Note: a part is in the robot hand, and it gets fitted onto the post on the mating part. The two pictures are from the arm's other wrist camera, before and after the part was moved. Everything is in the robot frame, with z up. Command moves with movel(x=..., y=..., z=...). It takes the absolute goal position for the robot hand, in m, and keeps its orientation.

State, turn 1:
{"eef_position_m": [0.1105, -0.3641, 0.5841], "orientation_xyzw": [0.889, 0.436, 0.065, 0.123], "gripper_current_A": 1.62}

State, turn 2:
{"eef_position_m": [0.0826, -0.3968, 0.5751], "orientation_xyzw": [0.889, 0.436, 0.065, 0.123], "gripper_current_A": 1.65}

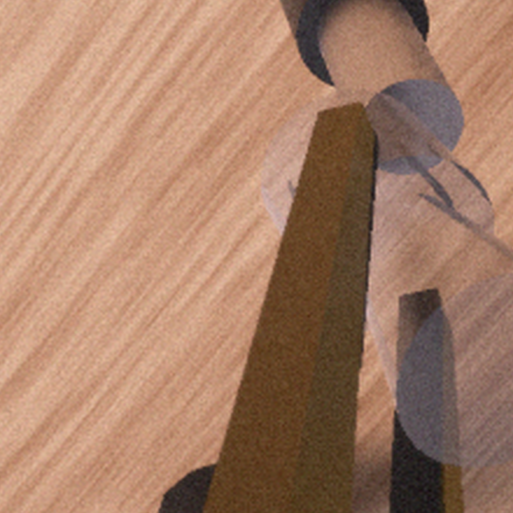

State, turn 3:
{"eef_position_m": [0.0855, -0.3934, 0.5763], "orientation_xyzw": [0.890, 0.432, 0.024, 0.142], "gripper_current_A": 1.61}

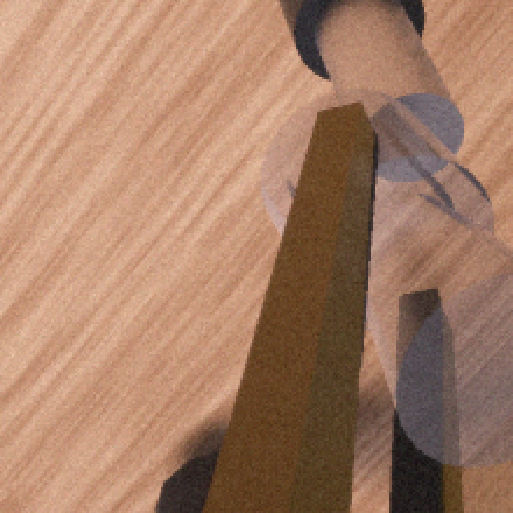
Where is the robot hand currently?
[0.0855, -0.3934, 0.5763]
